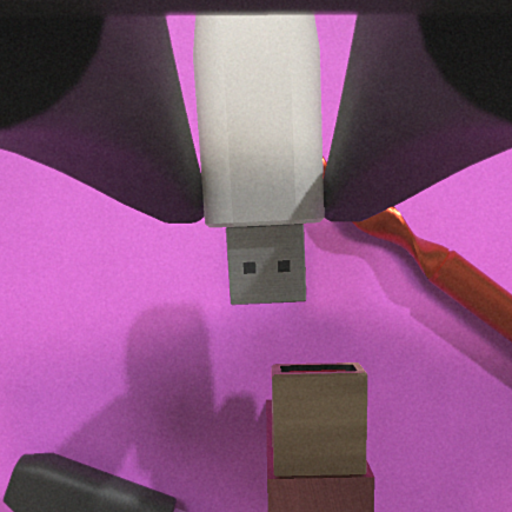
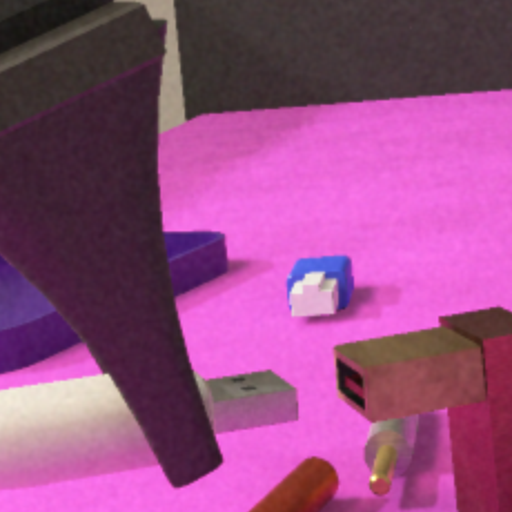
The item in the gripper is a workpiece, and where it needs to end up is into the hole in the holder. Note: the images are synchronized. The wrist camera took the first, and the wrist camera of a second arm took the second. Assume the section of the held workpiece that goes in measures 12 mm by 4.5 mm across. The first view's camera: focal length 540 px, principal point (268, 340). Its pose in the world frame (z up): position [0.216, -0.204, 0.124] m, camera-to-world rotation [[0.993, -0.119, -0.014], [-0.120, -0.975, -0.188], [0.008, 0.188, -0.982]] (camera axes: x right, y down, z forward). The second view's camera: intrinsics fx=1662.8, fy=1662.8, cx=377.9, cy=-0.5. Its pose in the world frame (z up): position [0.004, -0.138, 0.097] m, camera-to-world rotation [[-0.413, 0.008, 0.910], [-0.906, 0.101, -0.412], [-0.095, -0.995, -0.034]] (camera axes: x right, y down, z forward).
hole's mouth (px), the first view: (317, 368)
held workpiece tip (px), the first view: (268, 301)
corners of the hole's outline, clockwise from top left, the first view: (280, 365), (352, 363), (358, 371), (280, 372)
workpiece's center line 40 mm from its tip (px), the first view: (255, 26)
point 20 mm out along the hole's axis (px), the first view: (317, 247)
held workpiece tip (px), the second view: (285, 394)
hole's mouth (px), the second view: (350, 383)
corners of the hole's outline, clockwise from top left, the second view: (335, 356), (362, 375), (365, 411), (338, 391)
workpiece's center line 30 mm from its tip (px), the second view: (64, 429)
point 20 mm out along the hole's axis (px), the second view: (214, 408)
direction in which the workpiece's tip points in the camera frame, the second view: [0.94, -0.07, 0.35]
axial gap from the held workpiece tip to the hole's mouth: 11.7 mm
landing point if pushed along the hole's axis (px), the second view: (366, 379)
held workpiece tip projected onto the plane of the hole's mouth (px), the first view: (269, 372)
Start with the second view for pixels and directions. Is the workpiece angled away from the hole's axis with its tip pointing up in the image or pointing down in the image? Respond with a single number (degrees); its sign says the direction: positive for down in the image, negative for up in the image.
+1
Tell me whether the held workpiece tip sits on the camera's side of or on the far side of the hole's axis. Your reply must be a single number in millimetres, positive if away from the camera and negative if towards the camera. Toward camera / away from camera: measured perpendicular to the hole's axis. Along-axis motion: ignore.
-8.5
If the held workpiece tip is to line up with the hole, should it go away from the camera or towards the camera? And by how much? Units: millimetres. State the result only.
away, 8.5 mm
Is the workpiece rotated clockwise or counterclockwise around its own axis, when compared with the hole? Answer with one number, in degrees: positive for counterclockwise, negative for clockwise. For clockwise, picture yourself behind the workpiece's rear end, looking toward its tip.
0
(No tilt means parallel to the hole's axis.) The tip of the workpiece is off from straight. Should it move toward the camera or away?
toward
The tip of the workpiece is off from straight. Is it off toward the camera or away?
away
